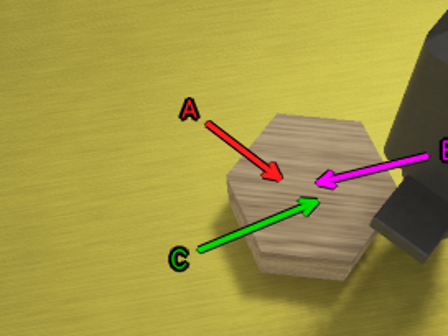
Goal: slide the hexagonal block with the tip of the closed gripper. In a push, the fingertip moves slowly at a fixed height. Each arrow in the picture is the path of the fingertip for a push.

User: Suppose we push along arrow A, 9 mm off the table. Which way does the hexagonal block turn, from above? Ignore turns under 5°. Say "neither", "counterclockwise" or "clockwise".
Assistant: neither
